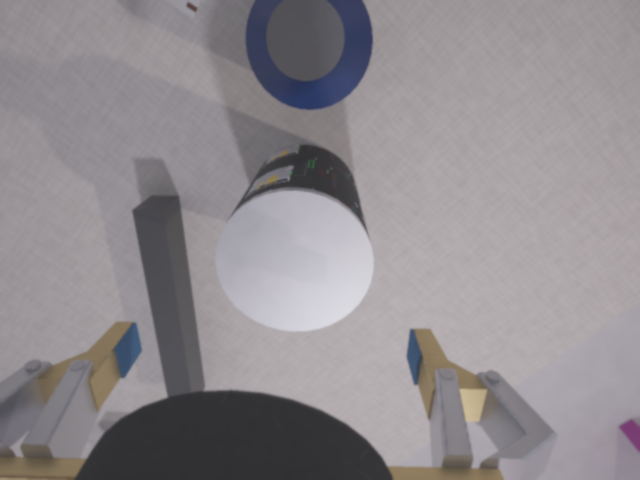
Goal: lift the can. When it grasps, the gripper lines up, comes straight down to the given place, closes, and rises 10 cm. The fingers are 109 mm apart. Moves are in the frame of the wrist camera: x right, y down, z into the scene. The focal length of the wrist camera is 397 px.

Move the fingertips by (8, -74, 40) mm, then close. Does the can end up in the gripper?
No.

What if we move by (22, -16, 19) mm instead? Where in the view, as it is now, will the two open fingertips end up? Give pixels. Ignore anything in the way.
(206, 291) and (446, 297)
